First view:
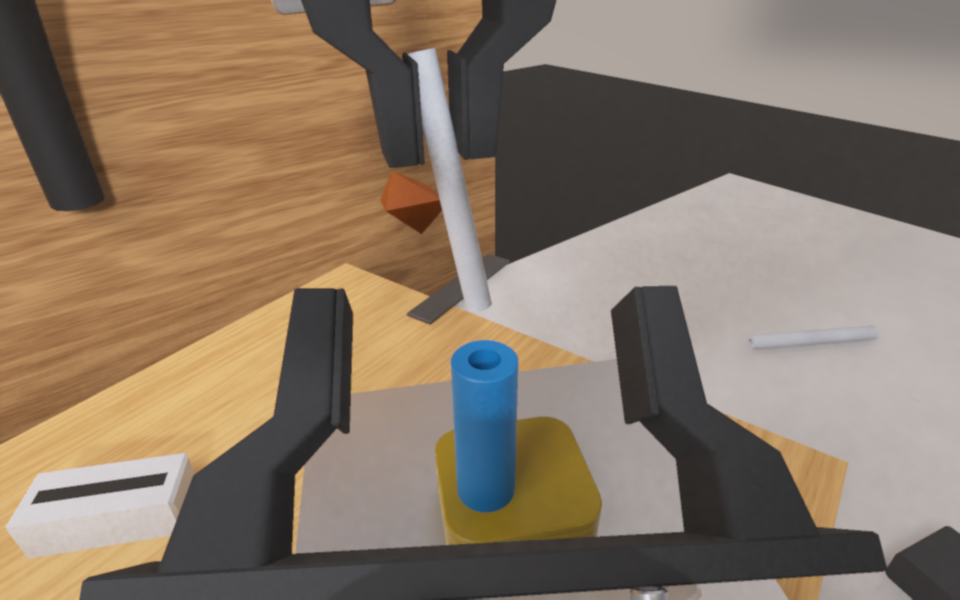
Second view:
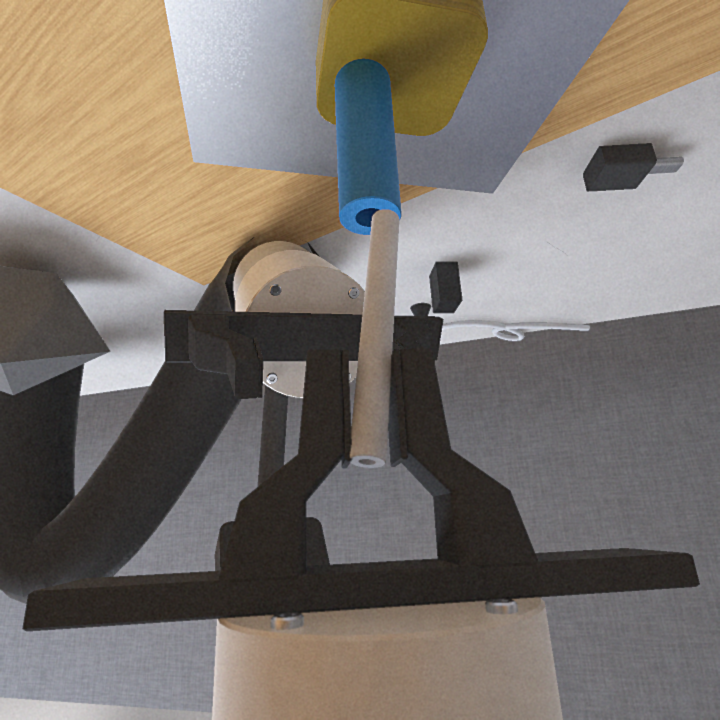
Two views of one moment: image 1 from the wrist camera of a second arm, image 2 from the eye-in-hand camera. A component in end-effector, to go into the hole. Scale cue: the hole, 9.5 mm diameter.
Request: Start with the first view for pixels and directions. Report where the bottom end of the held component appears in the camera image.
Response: (479, 305)
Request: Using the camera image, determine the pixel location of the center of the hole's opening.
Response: (484, 359)
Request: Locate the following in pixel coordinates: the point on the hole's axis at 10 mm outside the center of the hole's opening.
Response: (484, 330)
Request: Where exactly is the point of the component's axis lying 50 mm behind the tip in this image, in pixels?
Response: (439, 133)
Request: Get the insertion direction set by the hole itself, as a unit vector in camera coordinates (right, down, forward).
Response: [0.01, 0.84, 0.54]
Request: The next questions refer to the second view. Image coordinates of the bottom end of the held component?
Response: (385, 220)
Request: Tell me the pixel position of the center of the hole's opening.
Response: (370, 217)
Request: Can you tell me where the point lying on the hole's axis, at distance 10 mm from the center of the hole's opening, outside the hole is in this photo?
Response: (372, 245)
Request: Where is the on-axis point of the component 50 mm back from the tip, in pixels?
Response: (373, 376)
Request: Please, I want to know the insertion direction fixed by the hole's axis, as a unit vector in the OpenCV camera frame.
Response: [-0.04, -0.94, 0.33]
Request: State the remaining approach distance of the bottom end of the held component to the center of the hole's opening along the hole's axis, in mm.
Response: 9.9 mm
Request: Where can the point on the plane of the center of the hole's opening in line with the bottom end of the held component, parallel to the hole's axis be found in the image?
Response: (383, 190)
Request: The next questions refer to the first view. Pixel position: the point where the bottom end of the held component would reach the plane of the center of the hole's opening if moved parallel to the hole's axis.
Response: (479, 333)
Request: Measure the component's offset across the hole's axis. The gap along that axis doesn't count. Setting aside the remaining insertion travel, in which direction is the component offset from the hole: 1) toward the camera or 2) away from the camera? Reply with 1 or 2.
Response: 2
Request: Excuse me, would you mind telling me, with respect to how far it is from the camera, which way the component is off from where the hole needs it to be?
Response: Too far from the camera
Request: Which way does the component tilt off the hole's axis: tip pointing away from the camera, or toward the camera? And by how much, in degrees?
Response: toward, 8.7 degrees
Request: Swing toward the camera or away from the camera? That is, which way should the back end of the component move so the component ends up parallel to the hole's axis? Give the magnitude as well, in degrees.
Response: toward, 8.7 degrees
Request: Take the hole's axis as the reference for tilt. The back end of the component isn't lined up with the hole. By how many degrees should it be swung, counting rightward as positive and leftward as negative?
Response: +11.1°
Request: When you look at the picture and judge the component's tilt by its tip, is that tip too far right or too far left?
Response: The tip is too far right.
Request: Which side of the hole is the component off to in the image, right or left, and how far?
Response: Left, 1.3 mm
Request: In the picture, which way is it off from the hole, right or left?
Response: left
